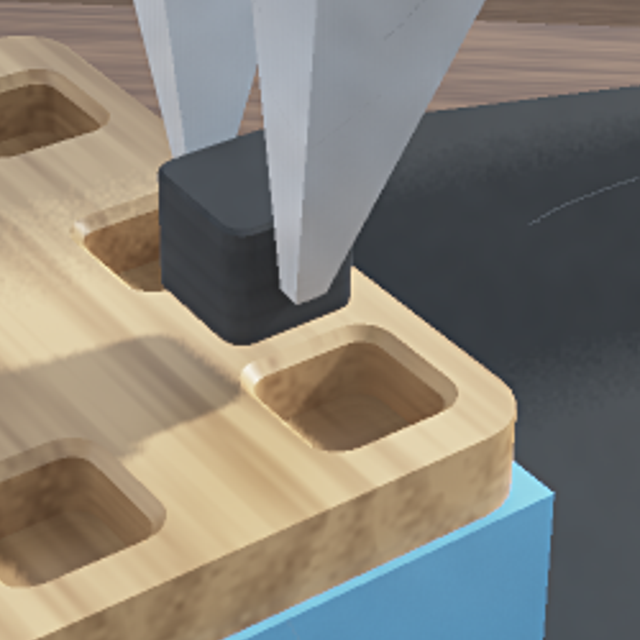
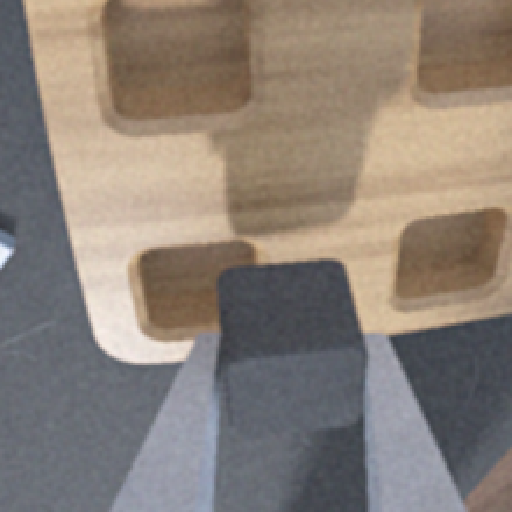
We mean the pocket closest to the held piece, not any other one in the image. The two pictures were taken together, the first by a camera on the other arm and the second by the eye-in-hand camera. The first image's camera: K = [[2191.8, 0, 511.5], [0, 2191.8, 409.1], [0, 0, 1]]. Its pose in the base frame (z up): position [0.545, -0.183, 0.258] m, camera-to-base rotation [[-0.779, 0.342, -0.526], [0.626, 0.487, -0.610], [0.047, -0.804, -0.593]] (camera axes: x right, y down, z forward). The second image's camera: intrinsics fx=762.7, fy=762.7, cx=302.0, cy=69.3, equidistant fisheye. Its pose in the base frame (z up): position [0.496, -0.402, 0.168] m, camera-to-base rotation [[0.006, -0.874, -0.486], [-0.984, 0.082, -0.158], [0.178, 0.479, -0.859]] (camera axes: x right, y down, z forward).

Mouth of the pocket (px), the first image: [348, 385]
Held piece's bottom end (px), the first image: [255, 292]
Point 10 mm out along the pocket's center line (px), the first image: [349, 330]
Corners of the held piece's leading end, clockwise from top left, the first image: [157, 280], [274, 237], [353, 304], [235, 351]
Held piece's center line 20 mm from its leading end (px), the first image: [255, 179]
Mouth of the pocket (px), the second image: [201, 294]
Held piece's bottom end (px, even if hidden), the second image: [282, 305]
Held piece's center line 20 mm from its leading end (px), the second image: [296, 394]
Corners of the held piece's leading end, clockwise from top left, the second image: [218, 267], [343, 256], [339, 337], [227, 347]
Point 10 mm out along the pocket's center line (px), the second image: [206, 332]
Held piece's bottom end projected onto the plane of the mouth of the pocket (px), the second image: [272, 259]
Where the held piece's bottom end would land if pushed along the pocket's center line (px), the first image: [257, 357]
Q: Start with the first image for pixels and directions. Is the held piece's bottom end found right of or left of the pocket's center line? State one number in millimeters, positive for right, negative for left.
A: -13.8
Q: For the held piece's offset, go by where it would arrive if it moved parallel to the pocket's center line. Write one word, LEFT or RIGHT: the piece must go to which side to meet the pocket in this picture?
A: RIGHT
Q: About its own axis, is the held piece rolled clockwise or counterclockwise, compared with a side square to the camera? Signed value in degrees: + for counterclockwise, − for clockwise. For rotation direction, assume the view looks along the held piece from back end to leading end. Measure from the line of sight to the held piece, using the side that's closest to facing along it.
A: 34
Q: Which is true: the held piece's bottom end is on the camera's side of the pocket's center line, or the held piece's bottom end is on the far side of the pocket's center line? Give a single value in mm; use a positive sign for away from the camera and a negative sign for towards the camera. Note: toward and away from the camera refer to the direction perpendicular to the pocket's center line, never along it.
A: 7.6
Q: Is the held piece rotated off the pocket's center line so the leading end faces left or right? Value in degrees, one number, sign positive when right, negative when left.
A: -1
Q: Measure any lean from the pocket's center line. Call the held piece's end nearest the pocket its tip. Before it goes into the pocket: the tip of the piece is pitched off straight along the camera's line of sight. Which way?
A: Away from the lens
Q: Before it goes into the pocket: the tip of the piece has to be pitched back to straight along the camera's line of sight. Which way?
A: Toward the lens
